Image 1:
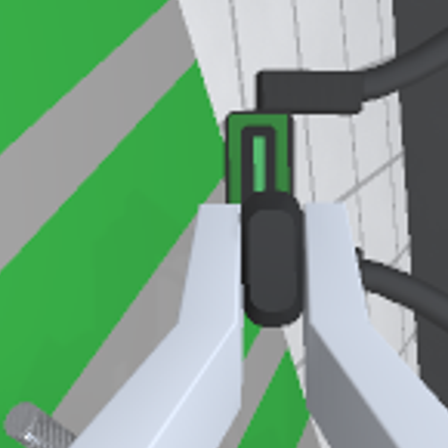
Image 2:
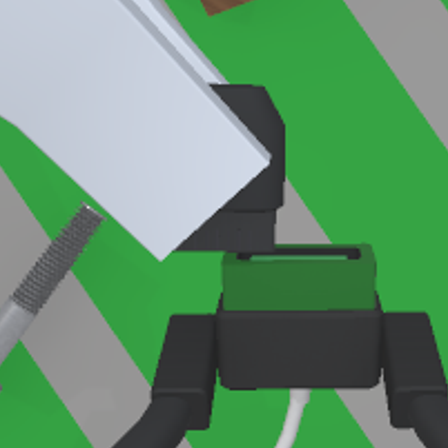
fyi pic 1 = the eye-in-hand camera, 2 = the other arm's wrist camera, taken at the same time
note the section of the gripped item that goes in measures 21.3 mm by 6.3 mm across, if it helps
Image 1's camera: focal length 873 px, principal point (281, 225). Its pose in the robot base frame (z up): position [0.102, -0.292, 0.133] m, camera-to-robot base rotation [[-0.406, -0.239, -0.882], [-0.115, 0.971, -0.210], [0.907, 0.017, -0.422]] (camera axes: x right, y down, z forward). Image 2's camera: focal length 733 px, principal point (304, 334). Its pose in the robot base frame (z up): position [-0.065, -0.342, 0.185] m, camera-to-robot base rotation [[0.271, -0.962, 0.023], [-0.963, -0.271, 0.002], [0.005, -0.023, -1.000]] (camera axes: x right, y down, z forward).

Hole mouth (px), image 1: (258, 180)
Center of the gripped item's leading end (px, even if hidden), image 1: (273, 254)
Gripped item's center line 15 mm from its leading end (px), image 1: (272, 257)
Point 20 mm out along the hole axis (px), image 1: (256, 179)
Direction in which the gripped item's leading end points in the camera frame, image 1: [0.00, -0.01, 1.00]
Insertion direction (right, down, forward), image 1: [-0.01, -0.04, 1.00]
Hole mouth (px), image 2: (298, 253)
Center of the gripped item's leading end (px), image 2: (213, 246)
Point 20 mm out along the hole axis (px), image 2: (297, 139)
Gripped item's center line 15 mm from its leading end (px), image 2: (212, 159)
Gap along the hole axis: 2.2 mm
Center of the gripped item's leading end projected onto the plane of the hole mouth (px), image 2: (214, 259)
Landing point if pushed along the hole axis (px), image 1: (273, 253)
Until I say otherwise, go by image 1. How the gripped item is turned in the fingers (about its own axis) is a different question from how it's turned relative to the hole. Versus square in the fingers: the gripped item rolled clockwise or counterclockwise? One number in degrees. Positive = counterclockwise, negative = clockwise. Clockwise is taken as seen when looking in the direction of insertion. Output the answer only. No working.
1.2
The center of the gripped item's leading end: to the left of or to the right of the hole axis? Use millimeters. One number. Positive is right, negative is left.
2.9
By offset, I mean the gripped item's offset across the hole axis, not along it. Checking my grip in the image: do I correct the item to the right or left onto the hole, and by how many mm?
Left, 2.9 mm
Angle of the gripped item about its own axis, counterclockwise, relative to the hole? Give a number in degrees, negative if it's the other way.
1.2
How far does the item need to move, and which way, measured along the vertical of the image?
14.7 mm toward the top
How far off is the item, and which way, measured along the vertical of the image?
14.7 mm toward the bottom
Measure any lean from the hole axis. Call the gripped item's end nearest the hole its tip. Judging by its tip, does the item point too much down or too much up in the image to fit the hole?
down
